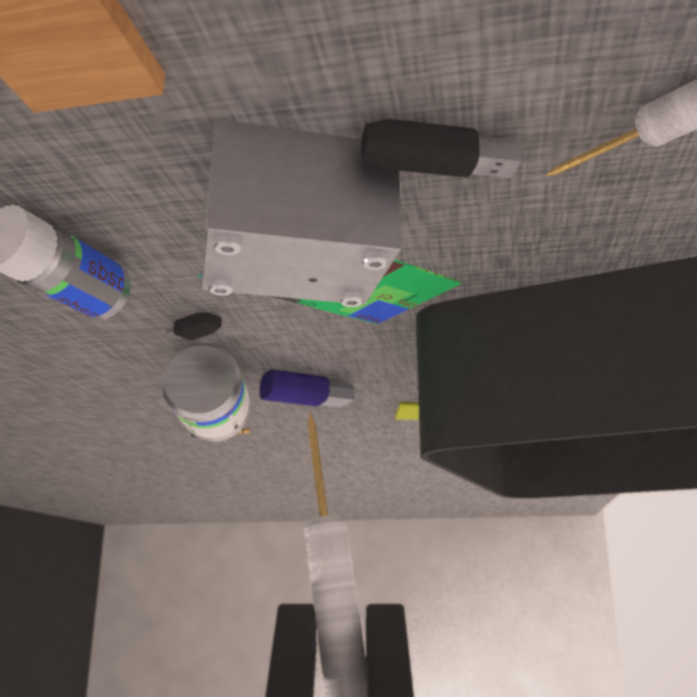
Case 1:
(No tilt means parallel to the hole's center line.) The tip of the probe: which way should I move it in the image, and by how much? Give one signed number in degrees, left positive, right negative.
-8°

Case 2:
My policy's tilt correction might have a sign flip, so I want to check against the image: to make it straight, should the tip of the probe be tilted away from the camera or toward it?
The tip should be tilted toward the camera.

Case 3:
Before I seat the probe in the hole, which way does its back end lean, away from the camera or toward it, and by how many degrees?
Toward the camera, by 3 degrees.

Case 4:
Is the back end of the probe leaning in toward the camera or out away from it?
toward

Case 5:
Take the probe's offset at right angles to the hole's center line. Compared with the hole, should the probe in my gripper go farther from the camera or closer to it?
It should go closer to the camera.

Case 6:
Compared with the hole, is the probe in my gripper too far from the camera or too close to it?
It's too far from the camera.

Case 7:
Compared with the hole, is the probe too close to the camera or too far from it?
Too far
